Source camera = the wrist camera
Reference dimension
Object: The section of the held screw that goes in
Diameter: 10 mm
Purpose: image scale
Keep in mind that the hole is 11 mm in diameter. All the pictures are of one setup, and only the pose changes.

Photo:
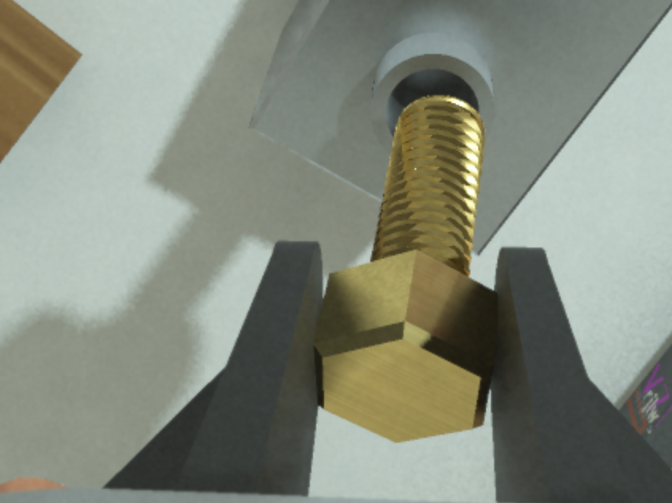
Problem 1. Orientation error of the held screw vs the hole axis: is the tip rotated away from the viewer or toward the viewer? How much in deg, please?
toward, 16°
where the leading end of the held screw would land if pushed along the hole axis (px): [440, 99]
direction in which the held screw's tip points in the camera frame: [0.15, -0.76, 0.63]
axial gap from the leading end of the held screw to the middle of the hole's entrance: 8.4 mm

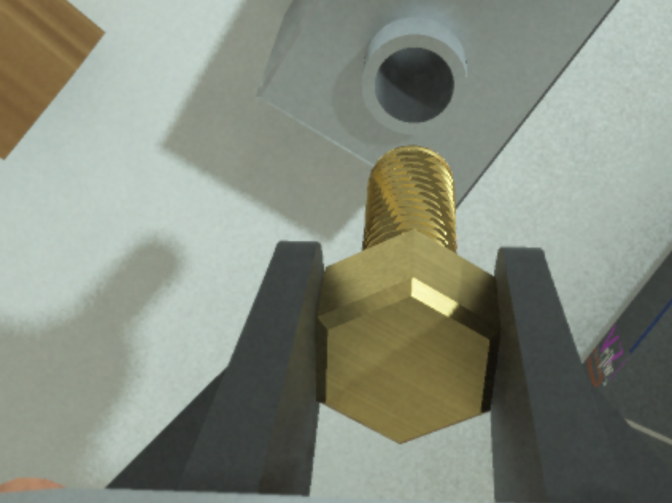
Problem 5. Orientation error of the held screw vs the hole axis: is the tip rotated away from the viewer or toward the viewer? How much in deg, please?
0°
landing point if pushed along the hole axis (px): [414, 85]
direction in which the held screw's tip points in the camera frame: [0.05, -0.56, 0.83]
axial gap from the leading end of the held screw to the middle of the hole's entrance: 29.8 mm

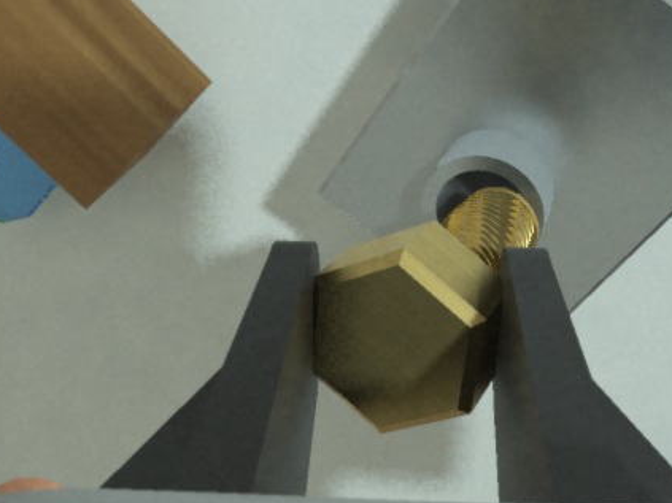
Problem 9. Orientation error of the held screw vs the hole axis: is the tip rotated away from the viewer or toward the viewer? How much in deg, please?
away, 10°
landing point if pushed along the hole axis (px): [500, 222]
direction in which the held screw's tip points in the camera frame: [0.37, -0.36, 0.85]
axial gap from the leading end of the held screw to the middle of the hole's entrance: 1.1 mm

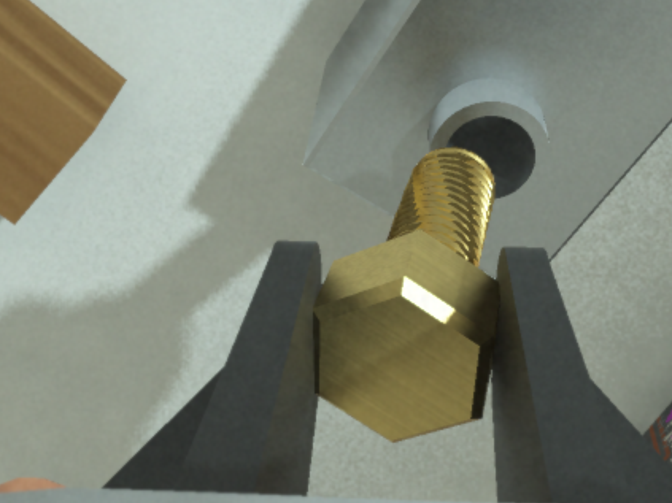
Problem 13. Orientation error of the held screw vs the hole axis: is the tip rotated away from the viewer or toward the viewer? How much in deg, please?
away, 1°
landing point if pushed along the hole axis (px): [451, 156]
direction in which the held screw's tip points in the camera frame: [0.20, -0.55, 0.81]
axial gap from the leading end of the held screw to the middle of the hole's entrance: 7.5 mm
